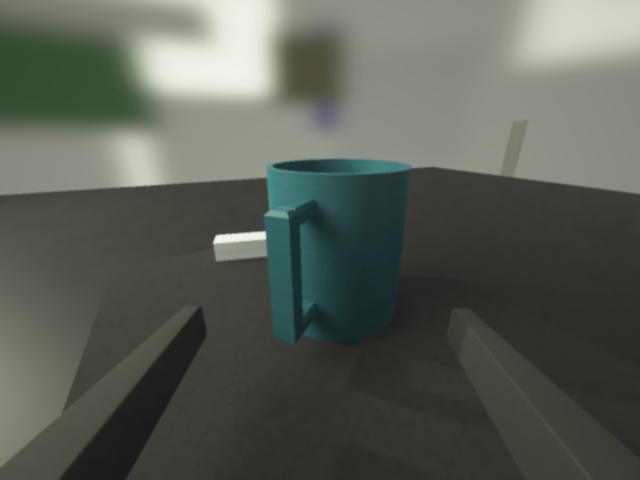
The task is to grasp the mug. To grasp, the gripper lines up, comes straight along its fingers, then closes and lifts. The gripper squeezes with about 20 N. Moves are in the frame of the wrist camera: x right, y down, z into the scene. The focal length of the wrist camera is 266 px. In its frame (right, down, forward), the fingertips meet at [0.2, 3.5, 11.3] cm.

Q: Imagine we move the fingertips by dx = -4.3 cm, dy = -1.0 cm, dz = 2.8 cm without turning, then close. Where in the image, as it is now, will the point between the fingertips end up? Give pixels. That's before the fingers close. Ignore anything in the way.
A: [244, 287]

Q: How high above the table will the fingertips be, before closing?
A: 4.0 cm

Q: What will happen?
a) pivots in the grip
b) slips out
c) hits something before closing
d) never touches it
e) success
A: e

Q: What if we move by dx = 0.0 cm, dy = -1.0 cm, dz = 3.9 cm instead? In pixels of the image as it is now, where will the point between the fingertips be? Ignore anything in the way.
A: [324, 283]

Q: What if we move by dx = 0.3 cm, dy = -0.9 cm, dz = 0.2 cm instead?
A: [331, 298]

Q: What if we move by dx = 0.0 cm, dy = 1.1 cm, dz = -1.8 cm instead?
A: [326, 367]

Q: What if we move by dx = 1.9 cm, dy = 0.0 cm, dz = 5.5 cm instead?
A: [354, 294]

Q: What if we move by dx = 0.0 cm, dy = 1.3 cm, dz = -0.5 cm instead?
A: [325, 356]

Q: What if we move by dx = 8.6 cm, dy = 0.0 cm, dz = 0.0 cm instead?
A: [527, 321]

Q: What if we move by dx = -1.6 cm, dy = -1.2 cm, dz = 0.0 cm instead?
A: [287, 293]

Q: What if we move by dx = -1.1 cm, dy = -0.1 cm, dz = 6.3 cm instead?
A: [306, 291]
